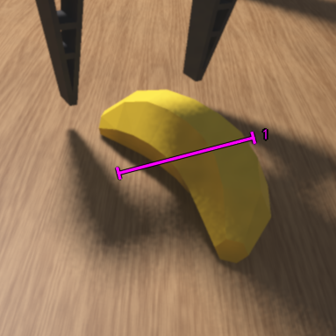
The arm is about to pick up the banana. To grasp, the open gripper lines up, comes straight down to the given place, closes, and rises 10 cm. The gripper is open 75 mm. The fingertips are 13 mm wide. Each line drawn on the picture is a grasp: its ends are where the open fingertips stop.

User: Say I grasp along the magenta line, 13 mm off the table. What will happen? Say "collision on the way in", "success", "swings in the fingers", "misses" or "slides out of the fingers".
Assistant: success
